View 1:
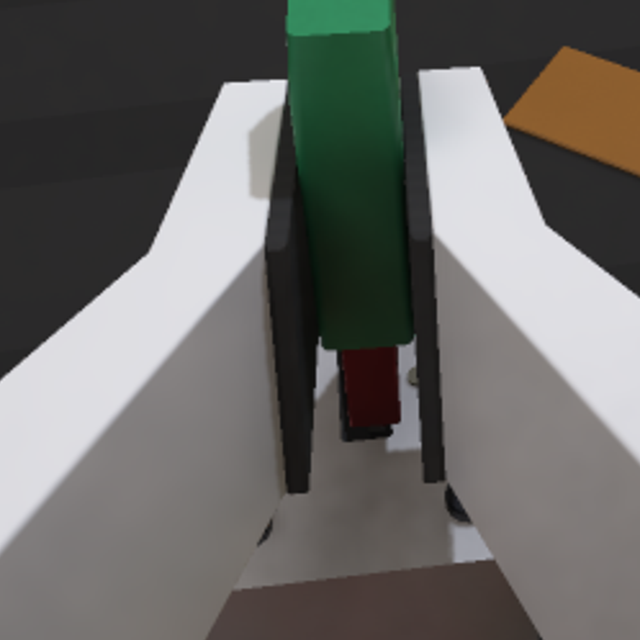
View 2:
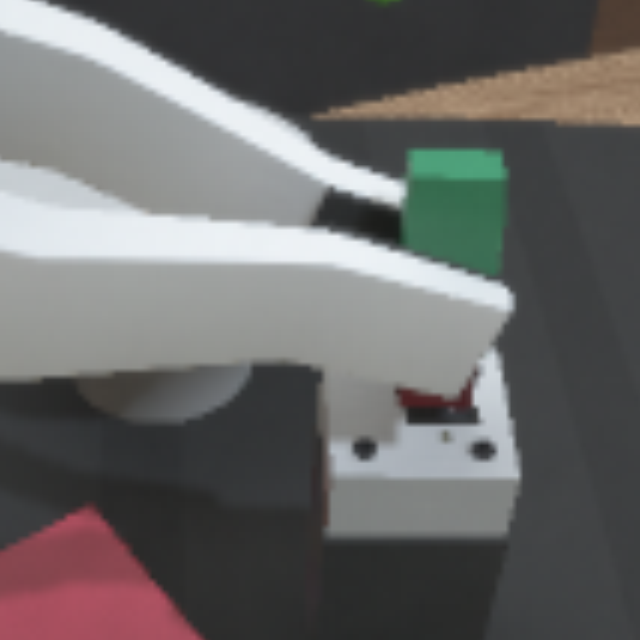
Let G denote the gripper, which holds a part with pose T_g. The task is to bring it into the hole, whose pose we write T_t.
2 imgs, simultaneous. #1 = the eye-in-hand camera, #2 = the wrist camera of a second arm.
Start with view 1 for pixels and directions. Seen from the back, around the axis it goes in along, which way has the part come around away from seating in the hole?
Clockwise
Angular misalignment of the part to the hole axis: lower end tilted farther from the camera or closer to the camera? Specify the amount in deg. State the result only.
2 degrees farther
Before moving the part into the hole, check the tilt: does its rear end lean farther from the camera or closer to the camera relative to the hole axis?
closer
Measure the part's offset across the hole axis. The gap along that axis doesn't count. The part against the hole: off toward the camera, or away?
toward the camera
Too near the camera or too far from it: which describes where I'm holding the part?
Too near the camera.
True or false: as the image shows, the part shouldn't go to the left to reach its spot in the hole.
False
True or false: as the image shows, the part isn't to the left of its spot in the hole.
True
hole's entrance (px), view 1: (363, 383)
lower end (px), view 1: (374, 368)
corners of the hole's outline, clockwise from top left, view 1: (335, 334), (384, 328), (393, 436), (341, 442)
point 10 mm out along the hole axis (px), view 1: (357, 312)
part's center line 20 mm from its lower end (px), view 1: (360, 220)
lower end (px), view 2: (433, 399)
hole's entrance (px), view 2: (442, 414)
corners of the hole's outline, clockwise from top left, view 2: (404, 404), (477, 405), (480, 425), (406, 424)
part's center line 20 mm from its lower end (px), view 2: (443, 304)
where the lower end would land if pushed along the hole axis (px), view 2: (430, 419)
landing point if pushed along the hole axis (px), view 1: (376, 401)
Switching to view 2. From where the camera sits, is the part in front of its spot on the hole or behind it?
in front
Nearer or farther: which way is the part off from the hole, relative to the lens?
Nearer
